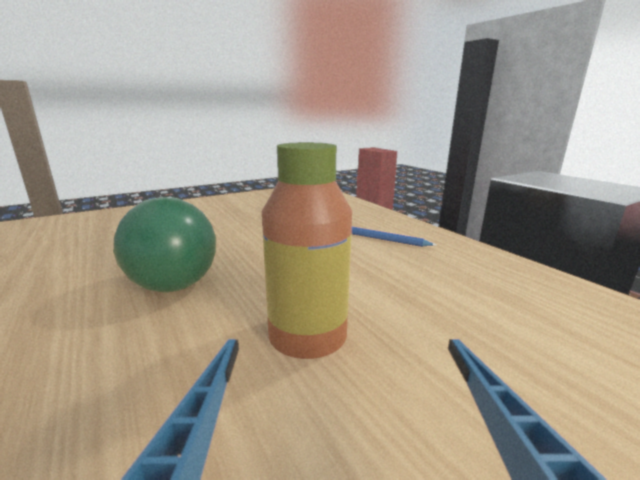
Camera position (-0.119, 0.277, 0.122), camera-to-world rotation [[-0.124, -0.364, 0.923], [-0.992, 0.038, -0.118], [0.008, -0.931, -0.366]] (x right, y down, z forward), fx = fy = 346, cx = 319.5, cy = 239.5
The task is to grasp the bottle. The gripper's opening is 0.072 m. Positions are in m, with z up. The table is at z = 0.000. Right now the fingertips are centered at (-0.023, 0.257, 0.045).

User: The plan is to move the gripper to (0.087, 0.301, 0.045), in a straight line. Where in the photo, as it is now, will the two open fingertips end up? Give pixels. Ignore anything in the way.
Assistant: (181, 235) and (297, 236)

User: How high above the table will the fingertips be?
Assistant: 0.045 m

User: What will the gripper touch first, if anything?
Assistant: The bottle

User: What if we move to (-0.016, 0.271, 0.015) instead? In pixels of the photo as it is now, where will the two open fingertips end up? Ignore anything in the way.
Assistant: (208, 401) and (394, 400)
